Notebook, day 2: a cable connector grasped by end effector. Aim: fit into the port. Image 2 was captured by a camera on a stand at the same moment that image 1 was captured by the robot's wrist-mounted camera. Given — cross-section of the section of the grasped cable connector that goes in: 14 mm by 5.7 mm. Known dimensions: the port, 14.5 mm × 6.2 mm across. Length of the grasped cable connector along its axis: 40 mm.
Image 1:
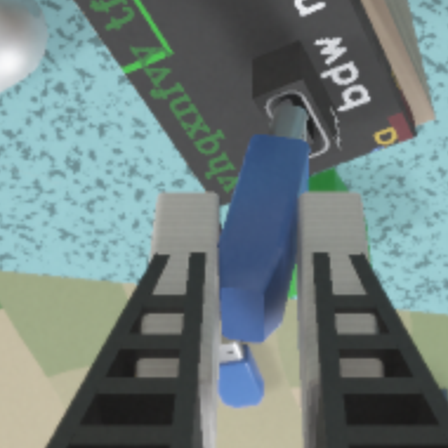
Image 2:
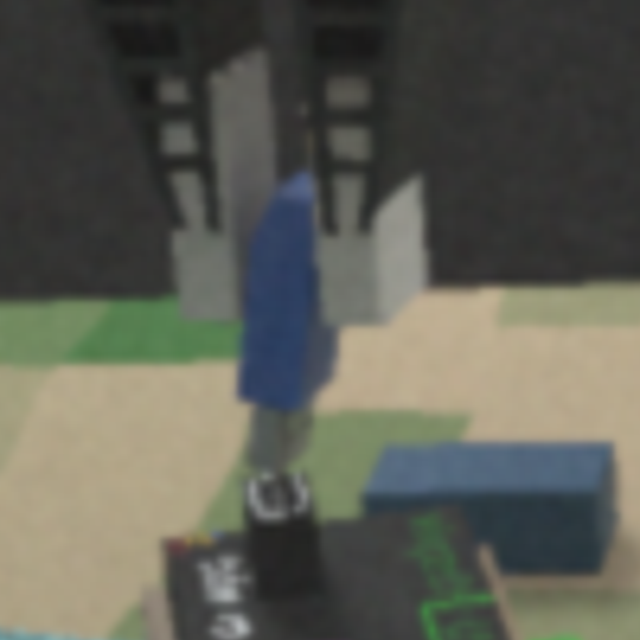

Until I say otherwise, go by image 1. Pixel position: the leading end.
(290, 136)
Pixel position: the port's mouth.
(297, 125)
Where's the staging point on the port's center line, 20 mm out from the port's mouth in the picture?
(301, 200)
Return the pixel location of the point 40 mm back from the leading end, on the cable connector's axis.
(242, 315)
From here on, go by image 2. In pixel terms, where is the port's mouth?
(278, 495)
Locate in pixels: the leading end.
(277, 456)
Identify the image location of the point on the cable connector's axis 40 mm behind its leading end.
(307, 189)
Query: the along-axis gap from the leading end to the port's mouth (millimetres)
7.0 mm
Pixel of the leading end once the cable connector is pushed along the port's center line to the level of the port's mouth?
(282, 503)
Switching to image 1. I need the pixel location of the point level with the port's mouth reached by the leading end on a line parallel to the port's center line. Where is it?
(289, 112)
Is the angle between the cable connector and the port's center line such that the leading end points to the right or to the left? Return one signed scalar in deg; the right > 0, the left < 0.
11
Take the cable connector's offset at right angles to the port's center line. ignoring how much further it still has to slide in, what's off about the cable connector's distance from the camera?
it's too close
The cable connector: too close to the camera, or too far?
Too close
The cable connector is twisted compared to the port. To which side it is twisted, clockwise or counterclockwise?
Clockwise
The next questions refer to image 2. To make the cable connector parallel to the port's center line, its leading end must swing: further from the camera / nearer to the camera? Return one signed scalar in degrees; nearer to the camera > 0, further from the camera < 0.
3
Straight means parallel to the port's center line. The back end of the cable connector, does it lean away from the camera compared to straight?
No
